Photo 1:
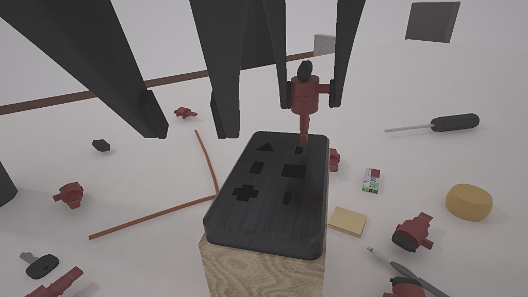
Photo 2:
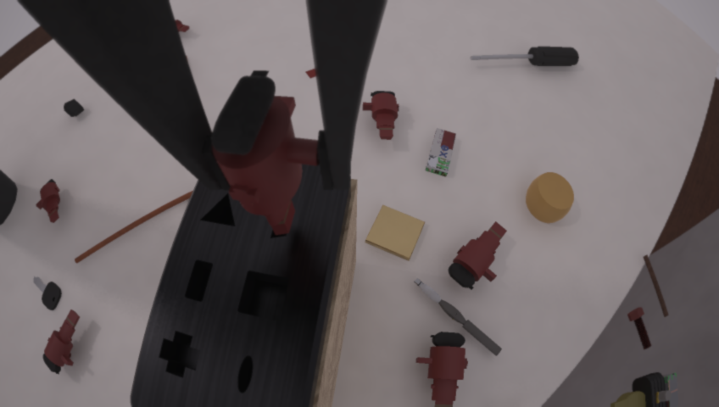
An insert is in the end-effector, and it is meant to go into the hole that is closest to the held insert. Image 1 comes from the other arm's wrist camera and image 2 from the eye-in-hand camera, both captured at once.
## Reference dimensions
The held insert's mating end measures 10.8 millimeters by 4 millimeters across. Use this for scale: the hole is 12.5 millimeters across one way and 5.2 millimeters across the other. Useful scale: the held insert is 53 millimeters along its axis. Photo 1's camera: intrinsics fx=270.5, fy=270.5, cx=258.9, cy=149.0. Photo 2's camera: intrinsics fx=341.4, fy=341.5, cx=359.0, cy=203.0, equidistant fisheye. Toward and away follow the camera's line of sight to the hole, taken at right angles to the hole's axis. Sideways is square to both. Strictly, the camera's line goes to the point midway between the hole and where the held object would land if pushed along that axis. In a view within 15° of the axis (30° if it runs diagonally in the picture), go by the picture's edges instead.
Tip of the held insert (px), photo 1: [304, 142]
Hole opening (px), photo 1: [298, 150]
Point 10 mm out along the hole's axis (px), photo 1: [299, 137]
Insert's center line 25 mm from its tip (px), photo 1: [304, 107]
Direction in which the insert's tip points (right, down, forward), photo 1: [0.07, 0.88, 0.47]
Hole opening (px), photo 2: [281, 222]
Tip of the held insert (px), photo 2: [286, 221]
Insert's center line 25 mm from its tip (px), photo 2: [268, 176]
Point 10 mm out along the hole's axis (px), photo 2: [276, 209]
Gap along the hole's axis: 7.7 mm
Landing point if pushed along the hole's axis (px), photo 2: [290, 231]
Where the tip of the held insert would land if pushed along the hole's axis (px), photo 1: [303, 152]
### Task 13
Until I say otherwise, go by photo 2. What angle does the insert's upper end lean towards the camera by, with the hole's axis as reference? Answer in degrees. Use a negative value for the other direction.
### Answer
-1
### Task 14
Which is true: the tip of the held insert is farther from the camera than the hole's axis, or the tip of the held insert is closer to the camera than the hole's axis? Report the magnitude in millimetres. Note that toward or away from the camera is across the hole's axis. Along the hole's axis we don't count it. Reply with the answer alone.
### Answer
4.4 mm closer
